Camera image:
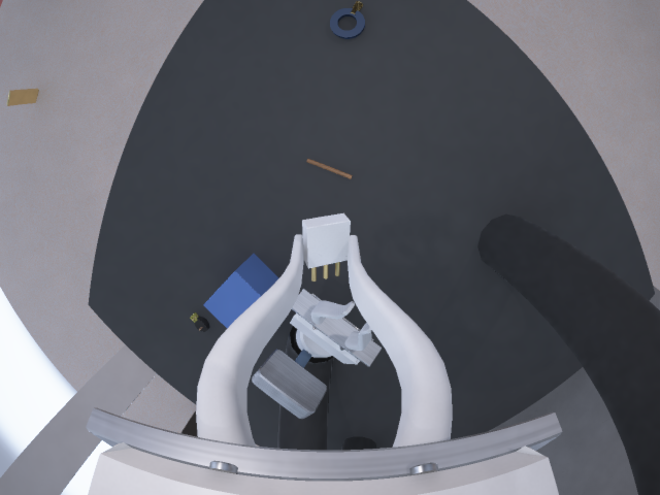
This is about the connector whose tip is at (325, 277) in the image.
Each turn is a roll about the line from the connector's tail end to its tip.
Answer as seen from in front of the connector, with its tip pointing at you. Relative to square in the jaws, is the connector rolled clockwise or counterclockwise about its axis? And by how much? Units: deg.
20° clockwise
